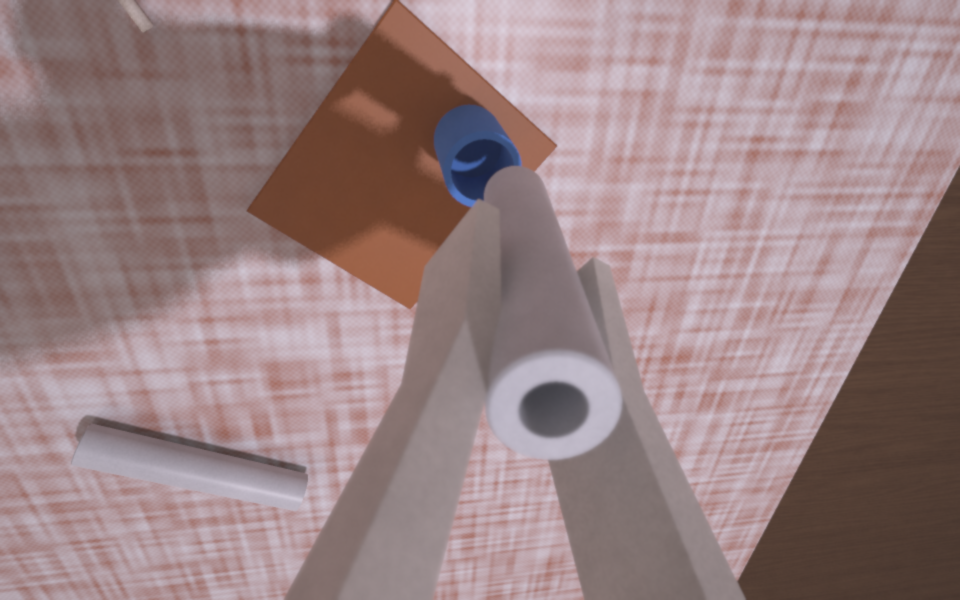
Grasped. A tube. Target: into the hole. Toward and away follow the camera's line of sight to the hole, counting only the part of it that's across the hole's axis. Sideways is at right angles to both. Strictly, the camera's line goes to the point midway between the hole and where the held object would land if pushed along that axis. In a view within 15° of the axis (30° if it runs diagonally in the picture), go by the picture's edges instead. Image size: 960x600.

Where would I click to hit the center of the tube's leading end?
(515, 197)
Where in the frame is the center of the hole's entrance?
(482, 171)
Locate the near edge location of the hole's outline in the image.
(468, 143)
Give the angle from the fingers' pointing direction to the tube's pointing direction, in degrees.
22
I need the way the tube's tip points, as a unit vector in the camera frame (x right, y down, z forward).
[0.00, -0.45, 0.89]
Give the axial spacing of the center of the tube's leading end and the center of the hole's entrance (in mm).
18.1
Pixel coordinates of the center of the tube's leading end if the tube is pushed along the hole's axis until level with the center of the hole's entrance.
(502, 173)
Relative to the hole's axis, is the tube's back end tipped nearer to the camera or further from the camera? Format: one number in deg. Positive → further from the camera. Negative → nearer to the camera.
-10
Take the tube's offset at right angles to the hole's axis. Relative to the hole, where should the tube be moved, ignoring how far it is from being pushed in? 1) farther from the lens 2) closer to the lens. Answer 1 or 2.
2
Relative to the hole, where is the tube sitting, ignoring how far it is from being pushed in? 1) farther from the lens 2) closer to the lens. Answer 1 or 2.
1
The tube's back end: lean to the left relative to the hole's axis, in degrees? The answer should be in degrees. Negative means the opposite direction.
6
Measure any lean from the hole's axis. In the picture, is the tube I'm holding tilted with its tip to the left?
No
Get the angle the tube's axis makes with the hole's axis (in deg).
11
